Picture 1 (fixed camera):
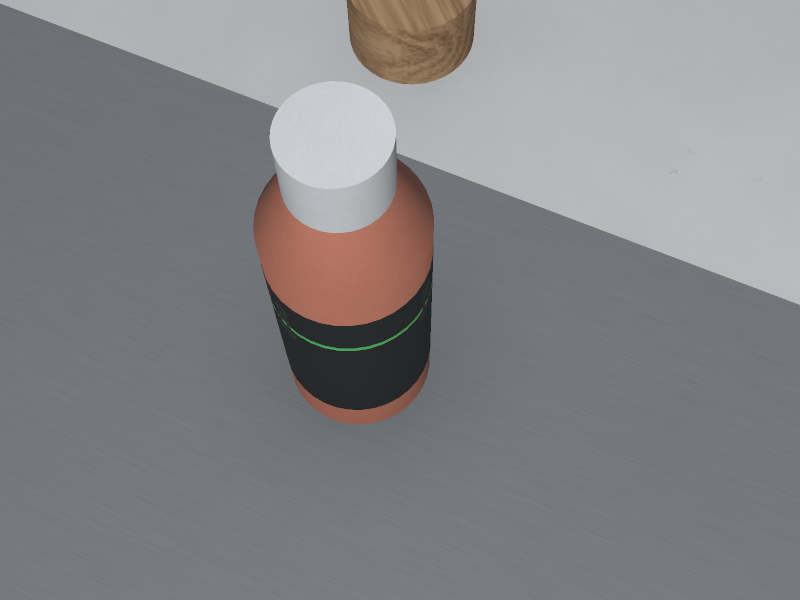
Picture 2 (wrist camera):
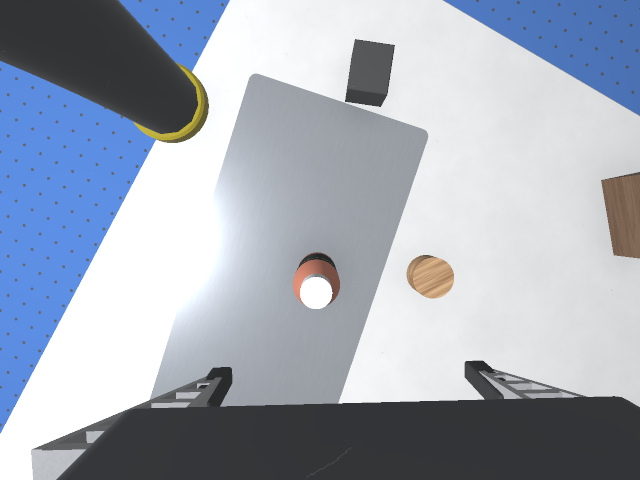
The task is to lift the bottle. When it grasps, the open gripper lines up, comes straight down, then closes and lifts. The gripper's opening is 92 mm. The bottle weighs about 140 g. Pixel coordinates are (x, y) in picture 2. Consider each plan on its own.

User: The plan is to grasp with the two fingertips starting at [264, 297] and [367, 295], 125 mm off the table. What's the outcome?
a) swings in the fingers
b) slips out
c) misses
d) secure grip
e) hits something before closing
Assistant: d

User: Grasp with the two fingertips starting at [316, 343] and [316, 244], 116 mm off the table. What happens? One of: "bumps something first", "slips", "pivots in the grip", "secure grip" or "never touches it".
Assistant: secure grip

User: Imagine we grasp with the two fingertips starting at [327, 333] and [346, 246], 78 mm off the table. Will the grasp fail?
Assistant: Yes

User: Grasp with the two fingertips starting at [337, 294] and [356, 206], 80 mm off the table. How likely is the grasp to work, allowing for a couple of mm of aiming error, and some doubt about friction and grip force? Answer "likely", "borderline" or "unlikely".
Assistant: unlikely

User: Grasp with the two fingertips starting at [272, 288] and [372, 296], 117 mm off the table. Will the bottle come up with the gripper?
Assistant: Yes

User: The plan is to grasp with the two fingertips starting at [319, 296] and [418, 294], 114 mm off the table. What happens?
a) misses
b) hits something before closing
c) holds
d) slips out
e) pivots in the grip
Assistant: b

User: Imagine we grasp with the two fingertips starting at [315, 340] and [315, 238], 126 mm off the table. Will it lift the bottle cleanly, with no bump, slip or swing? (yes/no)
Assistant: yes

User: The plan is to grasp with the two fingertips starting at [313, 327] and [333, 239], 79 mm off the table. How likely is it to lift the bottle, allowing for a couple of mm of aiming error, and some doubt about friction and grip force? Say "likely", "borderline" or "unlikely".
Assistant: likely

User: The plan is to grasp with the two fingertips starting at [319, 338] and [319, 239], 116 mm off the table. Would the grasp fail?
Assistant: No
